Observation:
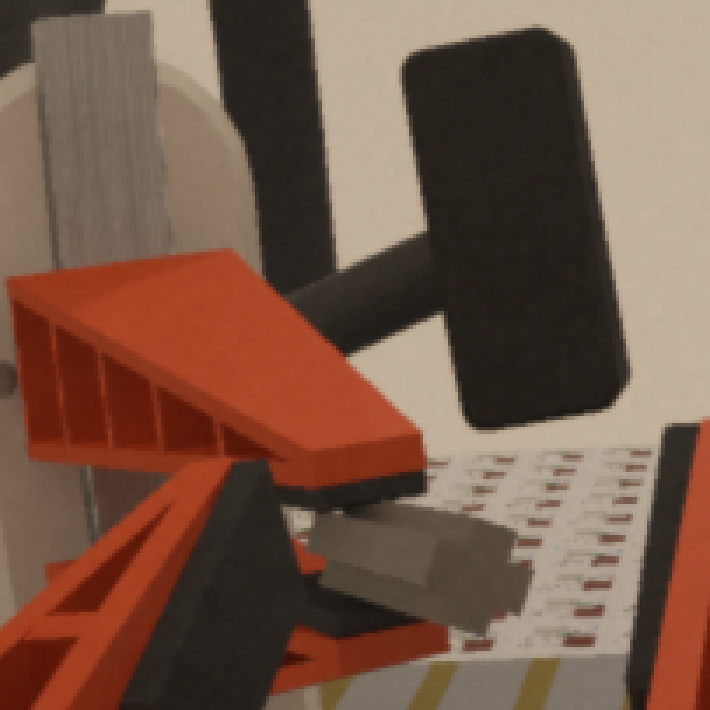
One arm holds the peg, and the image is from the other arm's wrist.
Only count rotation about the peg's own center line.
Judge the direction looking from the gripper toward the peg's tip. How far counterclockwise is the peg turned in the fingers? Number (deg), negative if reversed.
27
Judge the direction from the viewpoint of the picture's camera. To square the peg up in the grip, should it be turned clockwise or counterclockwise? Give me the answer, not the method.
counterclockwise
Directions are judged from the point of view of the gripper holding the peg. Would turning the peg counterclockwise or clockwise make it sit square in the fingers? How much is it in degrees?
27 degrees clockwise
